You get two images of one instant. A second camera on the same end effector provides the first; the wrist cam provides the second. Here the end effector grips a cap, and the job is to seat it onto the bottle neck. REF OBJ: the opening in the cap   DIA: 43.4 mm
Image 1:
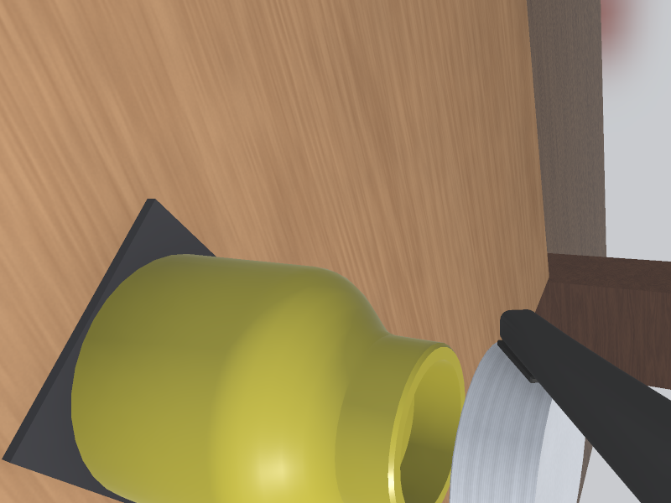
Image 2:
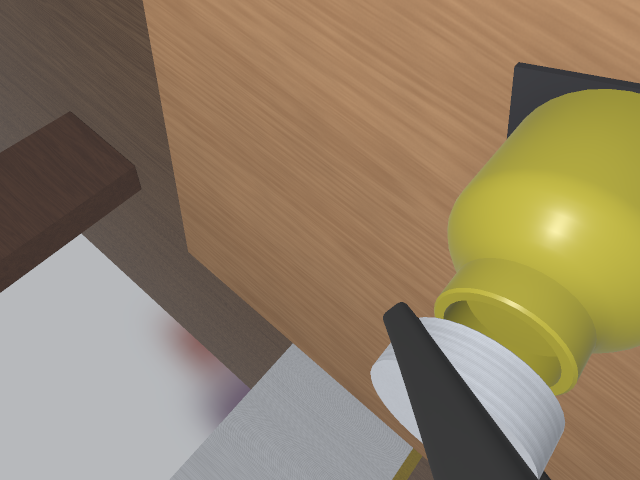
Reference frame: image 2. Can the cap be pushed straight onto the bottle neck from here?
Yes. It's lined up and straight, so push it straight on.
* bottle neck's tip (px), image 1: (433, 435)
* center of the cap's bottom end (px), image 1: (489, 448)
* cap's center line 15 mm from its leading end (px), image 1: (561, 465)
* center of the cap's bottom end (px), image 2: (475, 380)
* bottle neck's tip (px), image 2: (498, 345)
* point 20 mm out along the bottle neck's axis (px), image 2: (462, 400)
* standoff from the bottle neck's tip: 1.28 cm
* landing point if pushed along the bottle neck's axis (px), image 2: (497, 345)
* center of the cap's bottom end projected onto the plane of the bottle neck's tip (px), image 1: (434, 435)
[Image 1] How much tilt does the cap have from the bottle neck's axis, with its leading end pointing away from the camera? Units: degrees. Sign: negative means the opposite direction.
0
